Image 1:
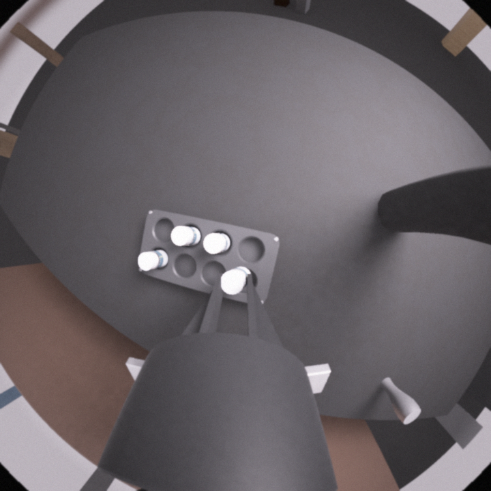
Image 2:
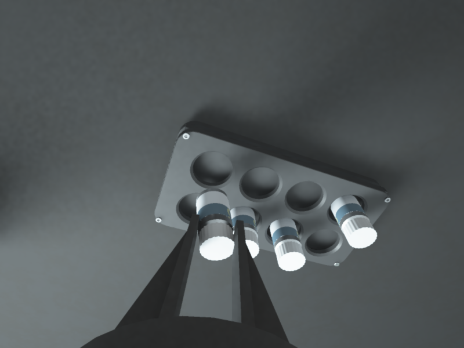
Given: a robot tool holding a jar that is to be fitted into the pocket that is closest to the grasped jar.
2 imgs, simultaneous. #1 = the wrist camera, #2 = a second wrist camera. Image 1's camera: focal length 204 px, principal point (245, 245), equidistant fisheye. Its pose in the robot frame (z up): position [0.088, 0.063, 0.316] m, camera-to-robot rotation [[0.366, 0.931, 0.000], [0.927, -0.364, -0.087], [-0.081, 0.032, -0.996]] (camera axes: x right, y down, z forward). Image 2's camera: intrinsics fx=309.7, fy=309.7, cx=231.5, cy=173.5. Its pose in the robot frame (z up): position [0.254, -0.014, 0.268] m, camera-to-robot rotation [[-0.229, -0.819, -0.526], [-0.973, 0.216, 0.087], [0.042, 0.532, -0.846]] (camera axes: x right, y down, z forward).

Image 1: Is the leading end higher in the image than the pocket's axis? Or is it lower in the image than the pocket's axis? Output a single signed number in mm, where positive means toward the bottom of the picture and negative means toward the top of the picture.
-11
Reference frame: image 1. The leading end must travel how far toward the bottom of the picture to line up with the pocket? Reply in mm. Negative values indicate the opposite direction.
11
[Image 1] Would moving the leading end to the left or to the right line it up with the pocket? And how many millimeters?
Right, 1 mm
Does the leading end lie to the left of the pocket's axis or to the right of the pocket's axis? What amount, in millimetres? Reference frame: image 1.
Left, 1 mm
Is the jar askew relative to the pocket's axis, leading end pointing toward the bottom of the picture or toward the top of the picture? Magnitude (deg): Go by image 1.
Down, 3 deg
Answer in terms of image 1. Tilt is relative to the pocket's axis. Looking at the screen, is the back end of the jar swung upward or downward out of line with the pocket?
upward
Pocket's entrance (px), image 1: (244, 281)
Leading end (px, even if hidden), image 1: (241, 276)
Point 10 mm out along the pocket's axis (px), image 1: (243, 283)
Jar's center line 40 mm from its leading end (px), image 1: (233, 281)
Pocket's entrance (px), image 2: (212, 170)
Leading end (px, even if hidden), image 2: (212, 198)
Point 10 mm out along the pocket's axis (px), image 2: (212, 177)
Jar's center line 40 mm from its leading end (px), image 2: (216, 239)
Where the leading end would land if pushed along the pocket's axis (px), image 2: (212, 181)
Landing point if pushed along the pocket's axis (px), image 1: (243, 273)
